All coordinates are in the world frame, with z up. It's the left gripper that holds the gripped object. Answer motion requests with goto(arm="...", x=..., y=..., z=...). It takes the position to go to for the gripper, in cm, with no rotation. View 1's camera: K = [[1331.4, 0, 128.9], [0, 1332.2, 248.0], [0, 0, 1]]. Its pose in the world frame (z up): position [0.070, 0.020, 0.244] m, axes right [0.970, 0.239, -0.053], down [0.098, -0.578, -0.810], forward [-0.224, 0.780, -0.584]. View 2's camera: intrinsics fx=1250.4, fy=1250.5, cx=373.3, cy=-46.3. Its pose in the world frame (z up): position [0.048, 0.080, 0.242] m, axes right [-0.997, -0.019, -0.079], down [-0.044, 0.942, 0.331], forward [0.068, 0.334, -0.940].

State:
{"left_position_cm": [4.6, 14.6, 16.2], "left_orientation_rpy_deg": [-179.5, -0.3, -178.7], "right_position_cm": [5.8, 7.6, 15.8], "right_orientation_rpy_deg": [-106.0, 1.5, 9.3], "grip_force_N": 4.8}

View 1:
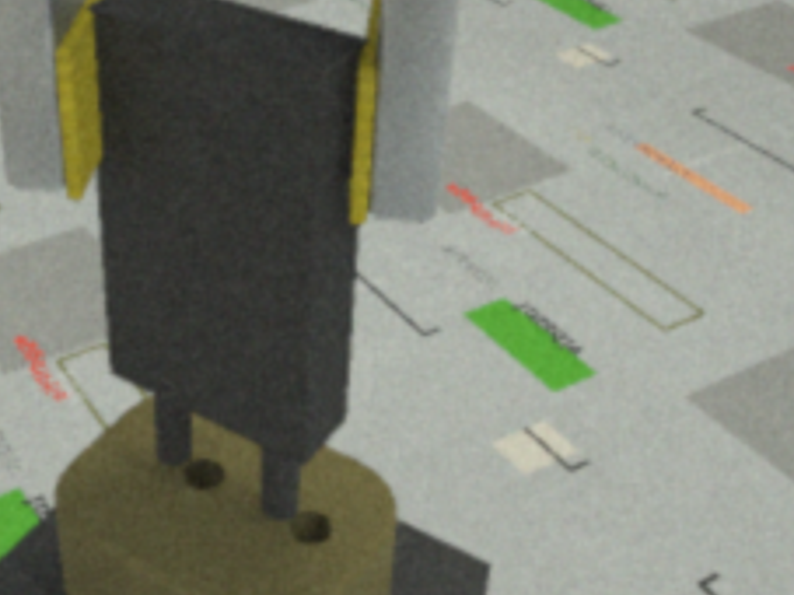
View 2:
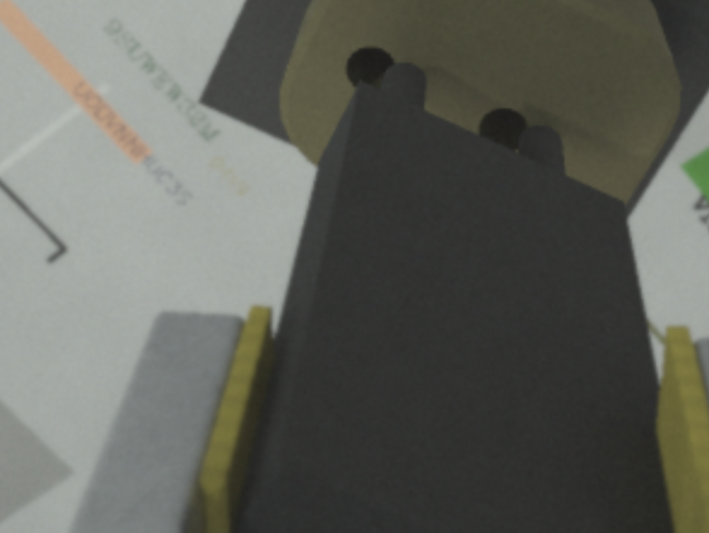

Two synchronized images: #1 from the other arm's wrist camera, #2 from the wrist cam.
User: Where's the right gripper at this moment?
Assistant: [5.8, 7.6, 15.8]
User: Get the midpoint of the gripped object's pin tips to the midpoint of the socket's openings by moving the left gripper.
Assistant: goto(arm="left", x=5.0, y=14.6, z=15.9)
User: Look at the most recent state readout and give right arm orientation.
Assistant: [-106.0, 1.5, 9.3]
